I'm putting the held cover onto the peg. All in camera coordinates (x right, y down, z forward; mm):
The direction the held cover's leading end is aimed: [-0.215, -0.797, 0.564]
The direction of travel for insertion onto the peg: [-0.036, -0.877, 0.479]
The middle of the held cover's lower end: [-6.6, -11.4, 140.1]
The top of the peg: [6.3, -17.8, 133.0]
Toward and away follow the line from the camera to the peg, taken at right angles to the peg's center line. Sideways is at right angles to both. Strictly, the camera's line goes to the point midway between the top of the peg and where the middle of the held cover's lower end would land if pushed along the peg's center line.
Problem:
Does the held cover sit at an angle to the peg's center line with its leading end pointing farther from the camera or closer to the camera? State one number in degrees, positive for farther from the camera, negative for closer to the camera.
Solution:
6

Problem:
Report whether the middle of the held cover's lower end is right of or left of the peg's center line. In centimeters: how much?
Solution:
Left, 1.32 cm

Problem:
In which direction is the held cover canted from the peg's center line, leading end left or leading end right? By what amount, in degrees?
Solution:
Left, 11°

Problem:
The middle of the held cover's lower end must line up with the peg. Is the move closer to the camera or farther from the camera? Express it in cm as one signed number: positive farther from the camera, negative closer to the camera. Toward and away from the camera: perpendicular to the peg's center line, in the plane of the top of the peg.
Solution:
-0.90
